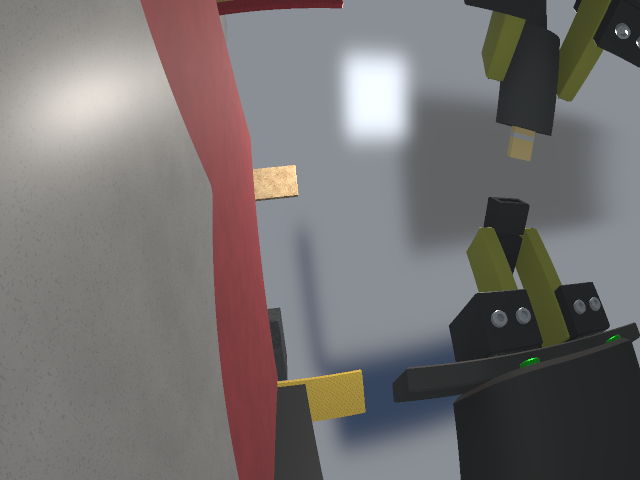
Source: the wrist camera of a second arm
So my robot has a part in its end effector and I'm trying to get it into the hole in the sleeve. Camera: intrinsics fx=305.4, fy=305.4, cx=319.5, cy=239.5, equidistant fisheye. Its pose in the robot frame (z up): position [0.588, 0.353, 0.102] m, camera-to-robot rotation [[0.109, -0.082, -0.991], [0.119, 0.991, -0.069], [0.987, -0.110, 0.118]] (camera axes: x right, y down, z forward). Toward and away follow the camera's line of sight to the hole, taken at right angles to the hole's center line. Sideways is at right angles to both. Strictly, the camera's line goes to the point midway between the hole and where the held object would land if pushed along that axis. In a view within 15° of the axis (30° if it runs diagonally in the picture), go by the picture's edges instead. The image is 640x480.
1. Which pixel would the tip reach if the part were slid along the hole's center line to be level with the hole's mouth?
(512, 201)
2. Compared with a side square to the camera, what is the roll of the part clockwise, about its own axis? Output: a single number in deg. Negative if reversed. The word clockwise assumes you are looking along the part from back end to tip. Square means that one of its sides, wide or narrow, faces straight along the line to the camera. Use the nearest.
-33
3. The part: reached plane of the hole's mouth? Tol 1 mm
no
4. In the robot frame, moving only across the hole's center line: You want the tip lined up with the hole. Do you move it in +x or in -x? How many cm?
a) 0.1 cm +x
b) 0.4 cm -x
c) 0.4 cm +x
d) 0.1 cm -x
d
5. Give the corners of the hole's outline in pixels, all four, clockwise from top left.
(496, 198), (517, 199), (522, 202), (501, 201)
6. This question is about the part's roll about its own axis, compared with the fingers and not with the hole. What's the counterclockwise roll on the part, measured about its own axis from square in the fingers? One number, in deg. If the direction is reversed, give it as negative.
+11
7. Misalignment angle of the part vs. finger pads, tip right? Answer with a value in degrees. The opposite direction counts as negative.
0
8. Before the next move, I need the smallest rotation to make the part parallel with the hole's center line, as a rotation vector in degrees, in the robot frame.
[3, 1, -2]
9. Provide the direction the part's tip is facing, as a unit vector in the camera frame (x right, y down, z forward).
[-0.06, 0.91, 0.42]
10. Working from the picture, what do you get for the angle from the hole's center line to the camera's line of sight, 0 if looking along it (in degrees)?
78°
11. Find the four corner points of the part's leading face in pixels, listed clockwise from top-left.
(507, 155), (526, 160), (529, 161), (510, 157)
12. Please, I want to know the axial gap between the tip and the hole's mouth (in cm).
1.5 cm
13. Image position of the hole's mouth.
(509, 200)
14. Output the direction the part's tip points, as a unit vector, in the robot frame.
[-0.49, 0.86, -0.11]
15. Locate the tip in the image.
(518, 158)
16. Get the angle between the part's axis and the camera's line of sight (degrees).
87°
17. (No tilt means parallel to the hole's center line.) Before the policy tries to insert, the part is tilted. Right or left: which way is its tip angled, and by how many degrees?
Left, 4 degrees
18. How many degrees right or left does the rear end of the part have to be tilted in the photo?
4° left.
